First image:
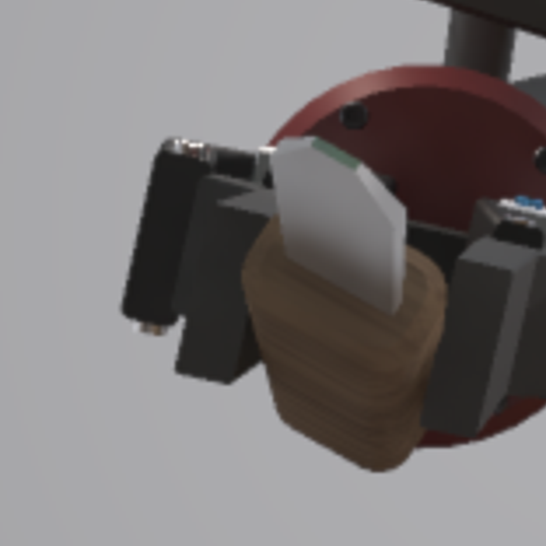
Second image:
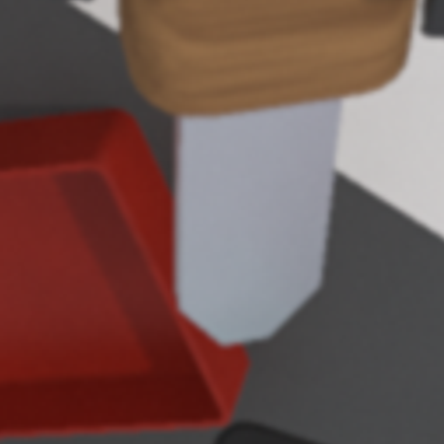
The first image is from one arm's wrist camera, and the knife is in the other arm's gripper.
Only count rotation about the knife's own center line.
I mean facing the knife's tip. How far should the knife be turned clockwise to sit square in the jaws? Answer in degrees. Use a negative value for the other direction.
-17

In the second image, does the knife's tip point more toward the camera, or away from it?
away

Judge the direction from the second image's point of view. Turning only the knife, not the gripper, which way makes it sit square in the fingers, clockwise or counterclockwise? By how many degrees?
clockwise, 17°
